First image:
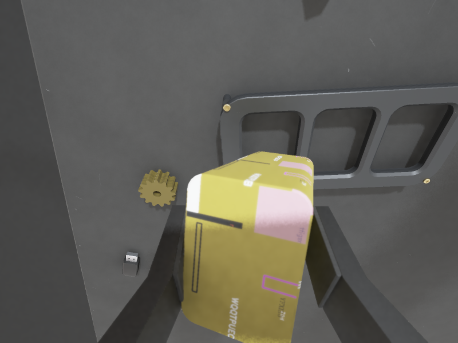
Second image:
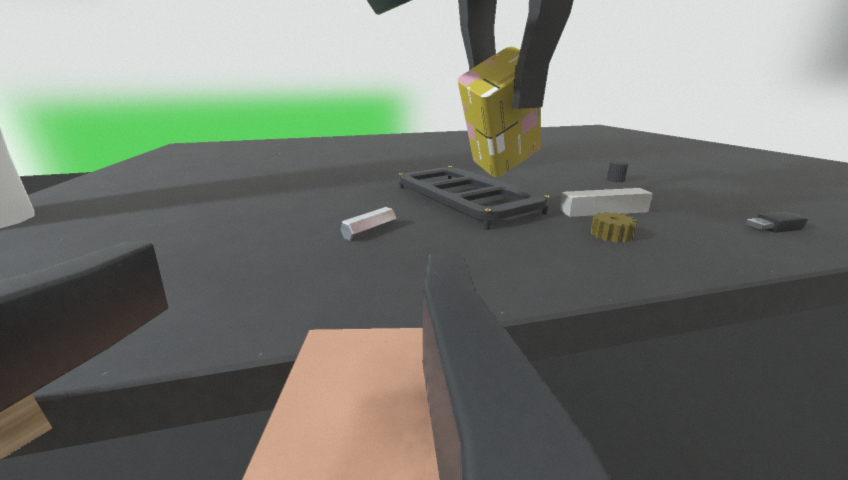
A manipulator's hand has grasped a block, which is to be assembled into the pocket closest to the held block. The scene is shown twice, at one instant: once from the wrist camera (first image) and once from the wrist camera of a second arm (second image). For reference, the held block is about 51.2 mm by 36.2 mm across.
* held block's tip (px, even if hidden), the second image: (506, 153)
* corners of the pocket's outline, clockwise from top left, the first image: (241, 116), (303, 112), (293, 178), (243, 180)
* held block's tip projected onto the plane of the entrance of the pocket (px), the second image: (503, 194)
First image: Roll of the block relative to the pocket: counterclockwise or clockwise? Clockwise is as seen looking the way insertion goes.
clockwise
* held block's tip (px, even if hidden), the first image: (276, 196)
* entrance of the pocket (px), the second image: (495, 195)
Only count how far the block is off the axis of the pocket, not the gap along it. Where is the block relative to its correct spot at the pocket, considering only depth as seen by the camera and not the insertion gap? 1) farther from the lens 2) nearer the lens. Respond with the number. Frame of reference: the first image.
1
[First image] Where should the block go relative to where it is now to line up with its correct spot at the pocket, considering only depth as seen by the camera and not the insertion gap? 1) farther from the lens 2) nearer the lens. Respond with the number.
2
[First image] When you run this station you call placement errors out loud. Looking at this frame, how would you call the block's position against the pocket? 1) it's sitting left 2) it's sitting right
1
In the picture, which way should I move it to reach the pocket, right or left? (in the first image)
right
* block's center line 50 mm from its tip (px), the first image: (258, 228)
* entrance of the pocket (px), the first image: (270, 150)
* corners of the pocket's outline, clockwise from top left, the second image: (459, 195), (503, 186), (533, 196), (486, 206)
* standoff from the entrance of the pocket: 0.0373 m
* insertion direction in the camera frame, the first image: [0.00, -0.62, 0.78]
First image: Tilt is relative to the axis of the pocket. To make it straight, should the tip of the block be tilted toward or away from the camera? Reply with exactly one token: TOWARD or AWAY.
TOWARD
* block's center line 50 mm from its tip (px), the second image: (501, 104)
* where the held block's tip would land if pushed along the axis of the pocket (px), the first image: (268, 159)
